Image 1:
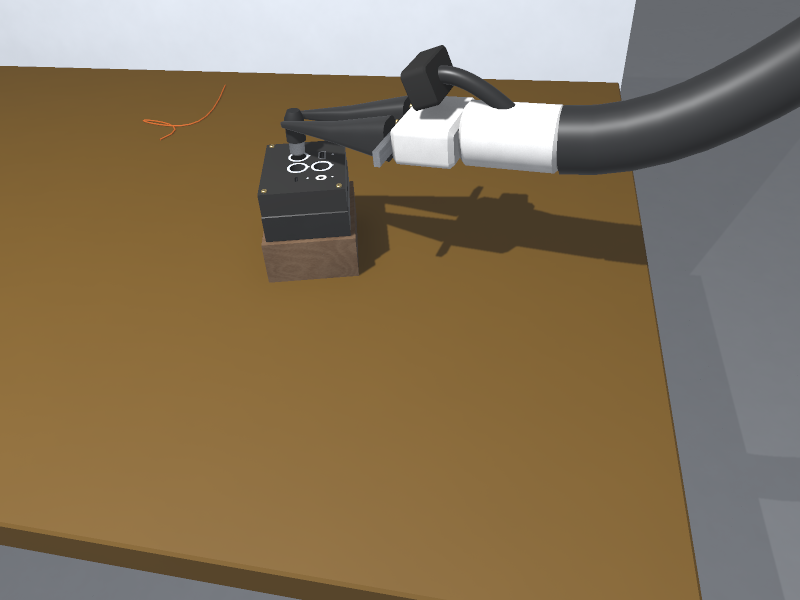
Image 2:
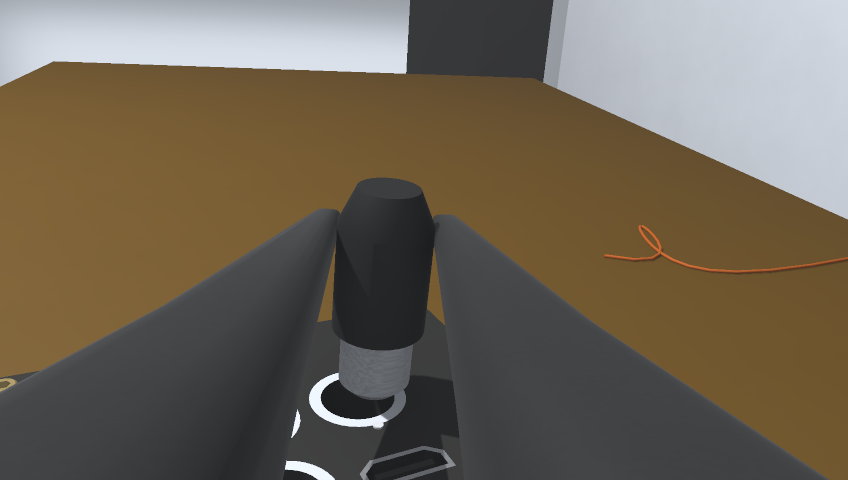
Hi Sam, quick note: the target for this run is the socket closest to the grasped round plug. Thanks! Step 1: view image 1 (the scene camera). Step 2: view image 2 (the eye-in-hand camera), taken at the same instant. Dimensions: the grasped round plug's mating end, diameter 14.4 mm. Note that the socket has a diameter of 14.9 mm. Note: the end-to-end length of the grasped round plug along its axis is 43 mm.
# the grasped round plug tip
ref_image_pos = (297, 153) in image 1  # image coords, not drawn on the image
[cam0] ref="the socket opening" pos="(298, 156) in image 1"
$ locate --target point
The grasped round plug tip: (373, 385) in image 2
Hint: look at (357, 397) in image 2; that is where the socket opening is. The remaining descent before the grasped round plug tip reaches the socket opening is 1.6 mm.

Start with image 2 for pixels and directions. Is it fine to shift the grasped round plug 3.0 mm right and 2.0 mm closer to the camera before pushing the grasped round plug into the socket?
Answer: Not yet. That move goes the wrong way. Shift the grasped round plug 3.0 mm left and 2.0 mm closer to the camera. Then guide it straight in.
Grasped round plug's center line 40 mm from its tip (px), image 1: (293, 112)
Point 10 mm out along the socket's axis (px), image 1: (297, 147)
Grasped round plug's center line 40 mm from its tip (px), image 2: (388, 201)
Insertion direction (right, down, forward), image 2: [-0.06, 0.93, 0.37]
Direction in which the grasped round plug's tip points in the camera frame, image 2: [-0.10, 0.92, 0.38]
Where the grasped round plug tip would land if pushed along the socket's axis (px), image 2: (372, 391)
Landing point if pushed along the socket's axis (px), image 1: (298, 155)
